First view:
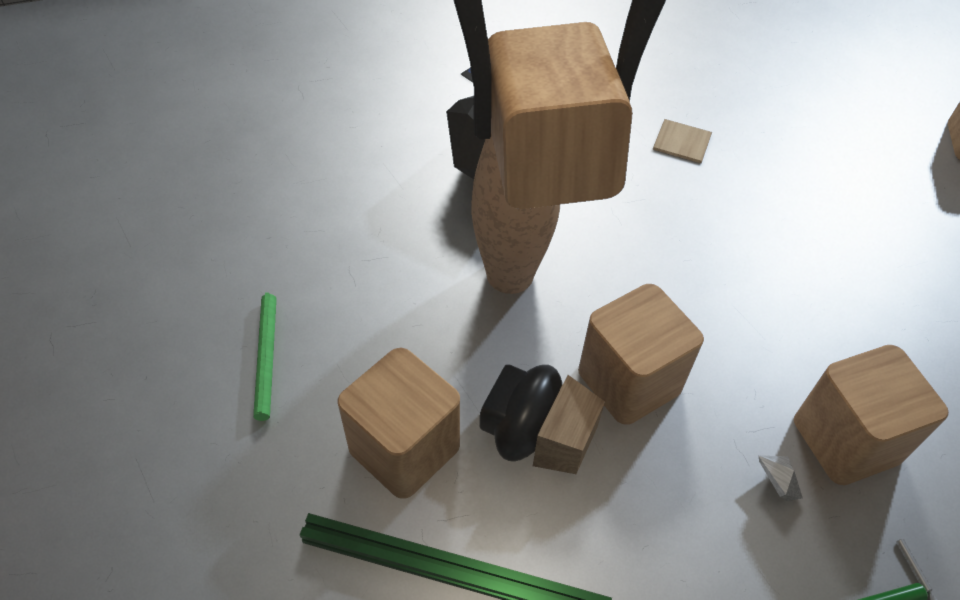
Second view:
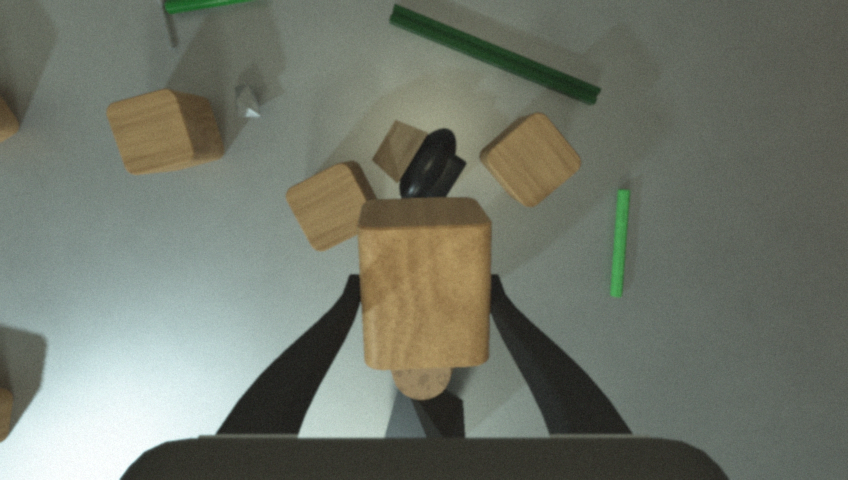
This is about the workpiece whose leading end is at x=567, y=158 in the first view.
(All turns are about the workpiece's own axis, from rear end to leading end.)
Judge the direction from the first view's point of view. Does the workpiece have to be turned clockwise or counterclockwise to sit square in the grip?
Clockwise

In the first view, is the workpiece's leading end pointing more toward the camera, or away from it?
Toward

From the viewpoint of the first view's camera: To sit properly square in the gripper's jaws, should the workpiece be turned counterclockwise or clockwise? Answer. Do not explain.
Clockwise

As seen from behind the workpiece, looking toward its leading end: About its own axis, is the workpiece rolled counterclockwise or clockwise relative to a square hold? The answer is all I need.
Clockwise

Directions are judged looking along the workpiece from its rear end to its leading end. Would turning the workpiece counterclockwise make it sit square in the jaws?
Yes
